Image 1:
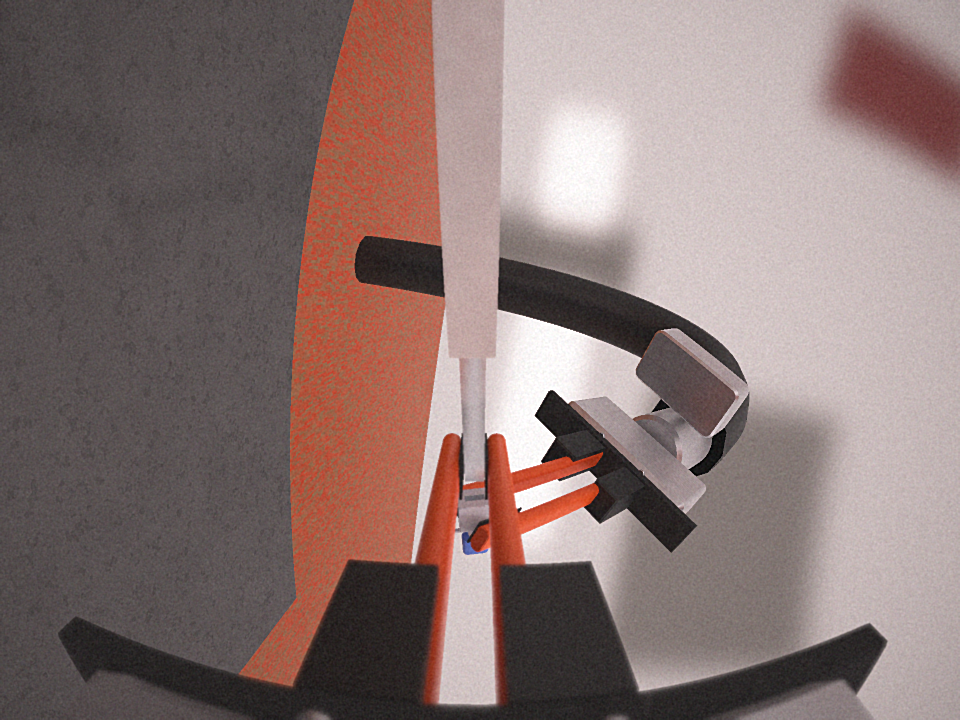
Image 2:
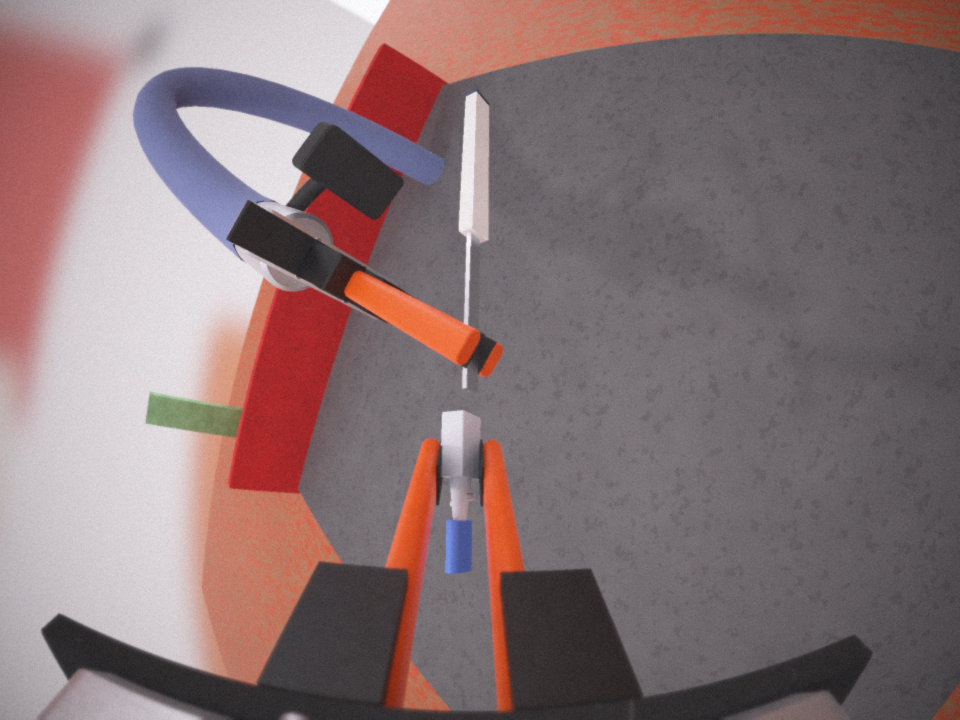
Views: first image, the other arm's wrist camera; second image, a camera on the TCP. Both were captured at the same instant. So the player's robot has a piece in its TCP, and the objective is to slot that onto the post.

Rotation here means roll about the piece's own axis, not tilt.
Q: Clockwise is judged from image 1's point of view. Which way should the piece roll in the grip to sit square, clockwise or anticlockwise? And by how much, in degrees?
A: 27.8 deg anticlockwise
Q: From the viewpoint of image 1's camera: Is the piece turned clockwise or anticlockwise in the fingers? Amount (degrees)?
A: 27.8 deg clockwise
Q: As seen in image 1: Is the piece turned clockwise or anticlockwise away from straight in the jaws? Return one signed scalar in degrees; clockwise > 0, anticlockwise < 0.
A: 27.8
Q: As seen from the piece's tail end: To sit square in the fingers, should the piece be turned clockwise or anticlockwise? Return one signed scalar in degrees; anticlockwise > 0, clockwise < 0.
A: -27.8
